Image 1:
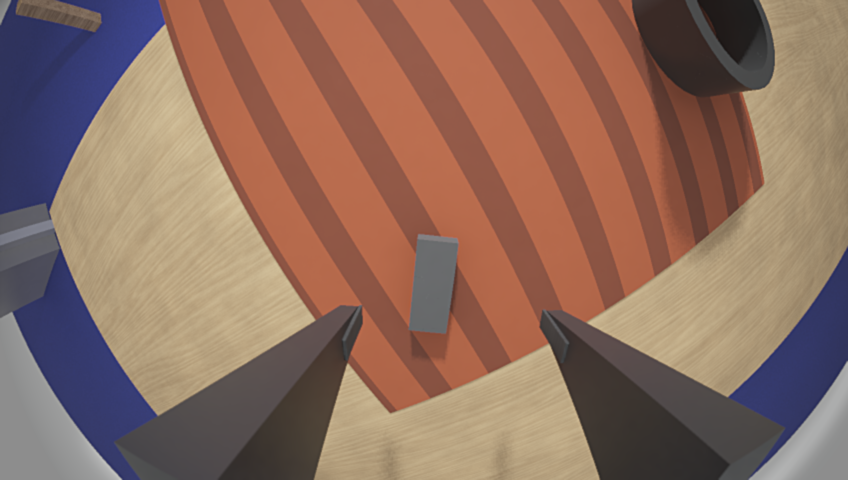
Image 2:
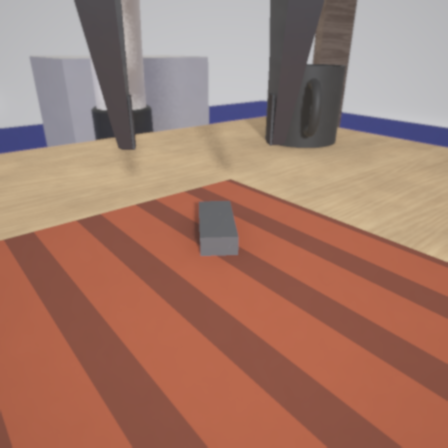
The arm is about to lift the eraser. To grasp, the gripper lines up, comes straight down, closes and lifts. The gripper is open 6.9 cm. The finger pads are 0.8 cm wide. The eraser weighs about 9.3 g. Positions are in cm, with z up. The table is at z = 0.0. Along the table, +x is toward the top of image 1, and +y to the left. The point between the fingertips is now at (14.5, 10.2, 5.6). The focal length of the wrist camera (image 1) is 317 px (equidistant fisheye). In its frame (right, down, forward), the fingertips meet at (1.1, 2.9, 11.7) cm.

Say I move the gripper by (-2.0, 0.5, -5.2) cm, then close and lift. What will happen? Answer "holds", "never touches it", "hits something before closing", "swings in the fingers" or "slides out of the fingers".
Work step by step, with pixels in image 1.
Open fingertips: (375, 304) and (498, 308)
Their height above the table: 0.3 cm
Way in: clear.
The fingers overlap it by 0.8 cm from their tips.
Width at the pads: 1.9 cm
Once gripped, the pads press on it head-on.
Weight: about 9.3 g
Center of mass: (432, 285), 1.4 cm horizontally from the middle of where it's gripped
The pads can hold that.
Answer: holds

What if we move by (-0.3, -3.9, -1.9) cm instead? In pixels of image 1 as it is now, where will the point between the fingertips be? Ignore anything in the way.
(536, 302)

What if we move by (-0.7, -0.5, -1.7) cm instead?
(462, 315)

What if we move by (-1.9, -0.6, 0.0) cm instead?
(466, 358)

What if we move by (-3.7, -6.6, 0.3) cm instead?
(591, 385)

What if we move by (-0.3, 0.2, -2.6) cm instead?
(445, 297)
